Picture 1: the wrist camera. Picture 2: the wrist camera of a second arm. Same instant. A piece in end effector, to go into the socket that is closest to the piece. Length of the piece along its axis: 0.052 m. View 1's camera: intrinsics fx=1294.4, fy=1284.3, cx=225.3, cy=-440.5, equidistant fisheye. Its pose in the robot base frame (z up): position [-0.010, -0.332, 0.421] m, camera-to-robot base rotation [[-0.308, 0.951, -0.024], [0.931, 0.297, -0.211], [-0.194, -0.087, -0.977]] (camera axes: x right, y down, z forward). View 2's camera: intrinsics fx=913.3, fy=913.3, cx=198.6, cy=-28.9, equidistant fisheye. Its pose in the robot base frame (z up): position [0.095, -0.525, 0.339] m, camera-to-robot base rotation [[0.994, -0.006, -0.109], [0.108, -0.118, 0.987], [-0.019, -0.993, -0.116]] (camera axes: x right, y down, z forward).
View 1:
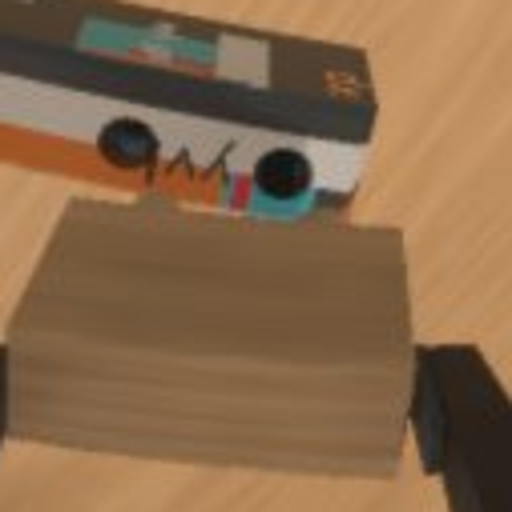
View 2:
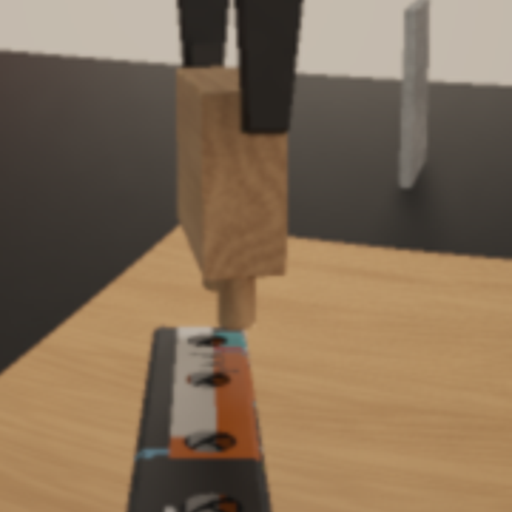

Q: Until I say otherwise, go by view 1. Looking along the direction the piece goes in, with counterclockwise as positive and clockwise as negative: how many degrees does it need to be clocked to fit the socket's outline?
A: -8°
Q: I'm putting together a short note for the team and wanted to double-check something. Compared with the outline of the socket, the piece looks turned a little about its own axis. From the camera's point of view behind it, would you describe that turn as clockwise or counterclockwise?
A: Counterclockwise
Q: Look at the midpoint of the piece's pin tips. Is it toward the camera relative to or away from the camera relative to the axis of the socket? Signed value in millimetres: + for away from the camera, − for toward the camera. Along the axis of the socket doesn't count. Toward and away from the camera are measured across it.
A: +5
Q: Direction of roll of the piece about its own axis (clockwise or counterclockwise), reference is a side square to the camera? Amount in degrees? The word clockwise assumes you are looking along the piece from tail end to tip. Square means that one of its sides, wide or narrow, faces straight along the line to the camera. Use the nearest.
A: counterclockwise, 4°
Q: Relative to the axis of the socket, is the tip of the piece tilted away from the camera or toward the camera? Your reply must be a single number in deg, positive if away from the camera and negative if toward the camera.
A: +1
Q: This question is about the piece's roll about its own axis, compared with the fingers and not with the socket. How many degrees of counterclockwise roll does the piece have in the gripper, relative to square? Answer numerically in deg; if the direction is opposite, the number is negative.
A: -4
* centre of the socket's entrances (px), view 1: (205, 159)
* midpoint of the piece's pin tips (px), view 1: (238, 222)
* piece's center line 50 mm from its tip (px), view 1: (206, 401)
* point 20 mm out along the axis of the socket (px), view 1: (199, 216)
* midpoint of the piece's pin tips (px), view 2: (227, 304)
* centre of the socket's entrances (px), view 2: (207, 358)
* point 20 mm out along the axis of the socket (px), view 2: (208, 275)
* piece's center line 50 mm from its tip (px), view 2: (225, 89)
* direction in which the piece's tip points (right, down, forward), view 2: [0.01, 1.00, 0.00]
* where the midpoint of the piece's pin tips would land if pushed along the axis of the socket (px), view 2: (227, 349)
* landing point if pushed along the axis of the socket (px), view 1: (239, 191)
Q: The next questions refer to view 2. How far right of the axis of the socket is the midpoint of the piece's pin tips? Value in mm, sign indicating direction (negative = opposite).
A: +4
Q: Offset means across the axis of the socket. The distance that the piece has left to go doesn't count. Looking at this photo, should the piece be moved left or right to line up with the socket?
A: It should be moved left.
